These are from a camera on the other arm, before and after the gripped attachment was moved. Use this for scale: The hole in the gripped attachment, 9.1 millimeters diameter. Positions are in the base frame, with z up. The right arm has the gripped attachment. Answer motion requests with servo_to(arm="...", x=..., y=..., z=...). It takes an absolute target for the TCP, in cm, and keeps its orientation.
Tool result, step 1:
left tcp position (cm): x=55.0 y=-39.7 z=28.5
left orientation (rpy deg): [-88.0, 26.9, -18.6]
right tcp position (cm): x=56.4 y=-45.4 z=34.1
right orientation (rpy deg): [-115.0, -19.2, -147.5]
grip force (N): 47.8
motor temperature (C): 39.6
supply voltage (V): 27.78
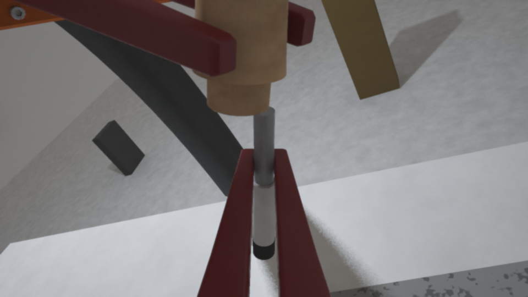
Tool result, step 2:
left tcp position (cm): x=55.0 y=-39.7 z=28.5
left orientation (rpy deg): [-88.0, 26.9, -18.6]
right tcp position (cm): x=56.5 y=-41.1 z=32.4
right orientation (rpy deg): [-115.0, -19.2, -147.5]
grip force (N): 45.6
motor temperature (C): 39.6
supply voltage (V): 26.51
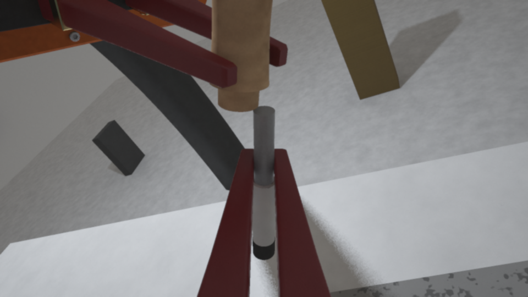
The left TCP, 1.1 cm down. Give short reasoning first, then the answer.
Now at x=55.0 y=-39.7 z=28.5
Move by x=0.0 y=0.0 z=-1.1
x: 55.0 + 0.0 = 55.0
y: -39.7 + 0.0 = -39.7
z: 28.5 - 1.1 = 27.4
Answer: servo_to(arm="left", x=55.0, y=-39.7, z=27.4)
